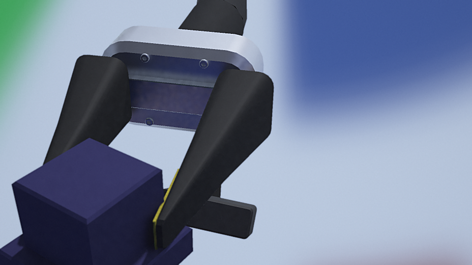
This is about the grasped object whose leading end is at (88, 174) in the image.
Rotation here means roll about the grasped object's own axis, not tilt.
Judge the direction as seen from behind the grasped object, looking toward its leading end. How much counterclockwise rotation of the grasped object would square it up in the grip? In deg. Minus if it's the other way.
-23

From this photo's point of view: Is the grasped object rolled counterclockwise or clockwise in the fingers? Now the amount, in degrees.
clockwise, 23°

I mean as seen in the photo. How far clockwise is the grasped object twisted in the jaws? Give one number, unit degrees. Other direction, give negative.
23

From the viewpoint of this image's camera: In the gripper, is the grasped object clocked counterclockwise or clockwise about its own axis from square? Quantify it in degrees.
clockwise, 23°
